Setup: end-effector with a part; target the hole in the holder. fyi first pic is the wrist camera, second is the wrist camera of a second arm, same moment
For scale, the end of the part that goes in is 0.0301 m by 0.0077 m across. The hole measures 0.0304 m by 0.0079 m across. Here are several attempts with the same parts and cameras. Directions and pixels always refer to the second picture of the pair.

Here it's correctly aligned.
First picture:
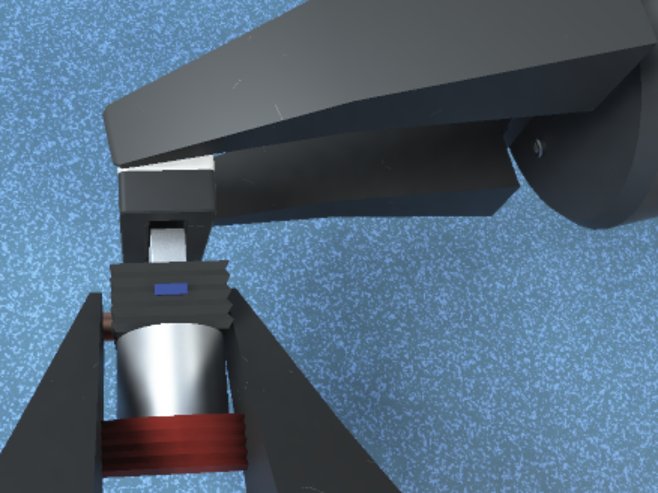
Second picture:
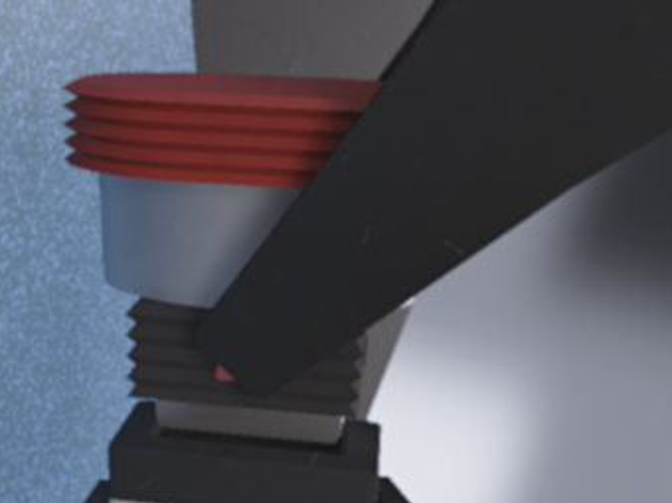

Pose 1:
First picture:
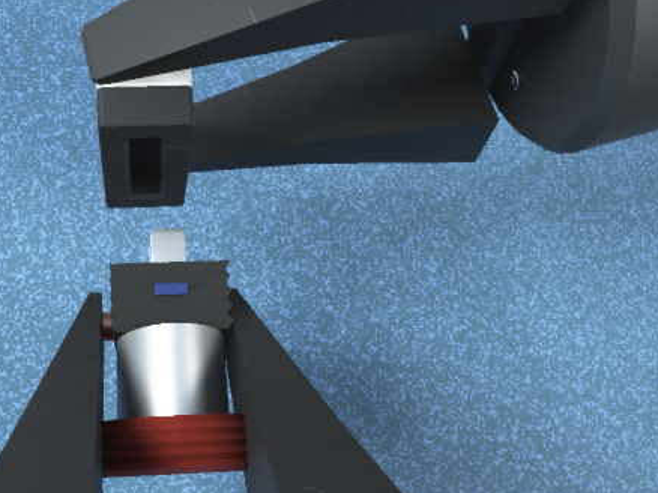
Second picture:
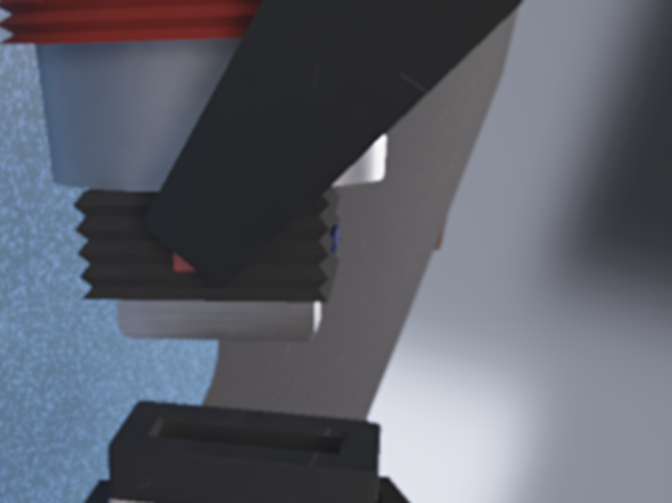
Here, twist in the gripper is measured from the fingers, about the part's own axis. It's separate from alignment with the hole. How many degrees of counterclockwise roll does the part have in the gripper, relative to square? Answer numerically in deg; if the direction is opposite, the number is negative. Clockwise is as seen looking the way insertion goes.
0.0

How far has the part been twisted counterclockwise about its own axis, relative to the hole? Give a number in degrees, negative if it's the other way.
0.0

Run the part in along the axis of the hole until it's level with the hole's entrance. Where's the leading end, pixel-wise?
(216, 439)
